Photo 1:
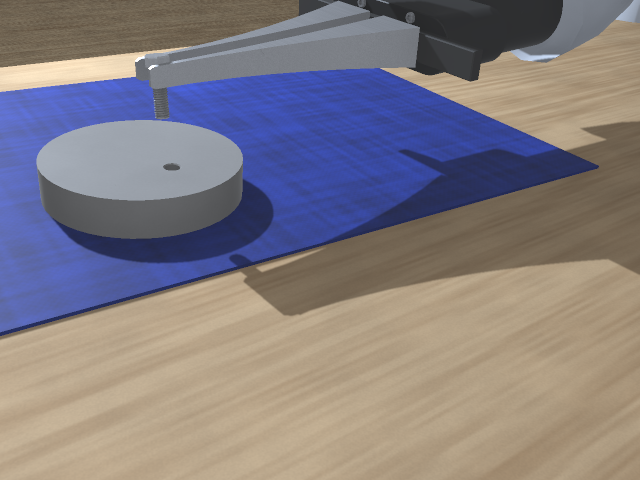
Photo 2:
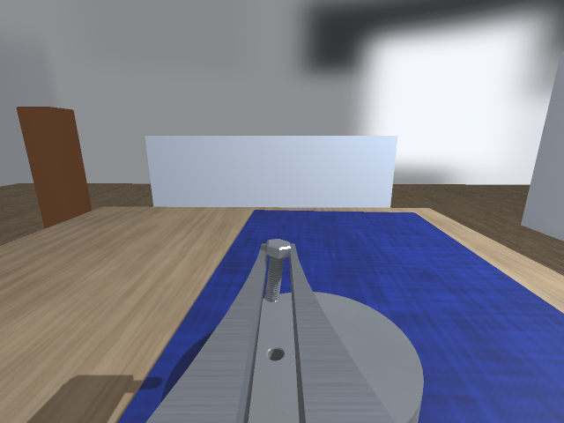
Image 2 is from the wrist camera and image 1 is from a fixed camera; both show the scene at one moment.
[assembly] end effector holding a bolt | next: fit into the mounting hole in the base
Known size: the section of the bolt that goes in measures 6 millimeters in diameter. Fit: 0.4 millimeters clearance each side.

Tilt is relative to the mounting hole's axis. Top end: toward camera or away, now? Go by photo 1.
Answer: away
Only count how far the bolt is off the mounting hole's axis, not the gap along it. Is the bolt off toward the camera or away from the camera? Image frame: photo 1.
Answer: toward the camera
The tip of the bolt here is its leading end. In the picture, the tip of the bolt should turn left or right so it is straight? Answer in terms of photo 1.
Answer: left
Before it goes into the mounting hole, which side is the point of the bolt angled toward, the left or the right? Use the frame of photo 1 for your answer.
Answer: It's angled toward the right.
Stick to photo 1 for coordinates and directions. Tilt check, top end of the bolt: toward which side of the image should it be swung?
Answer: Right
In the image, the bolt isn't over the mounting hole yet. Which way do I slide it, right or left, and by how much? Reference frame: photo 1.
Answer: Right, 3.4 mm
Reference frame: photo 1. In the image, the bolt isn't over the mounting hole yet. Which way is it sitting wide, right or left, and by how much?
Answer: Left, 3.4 mm
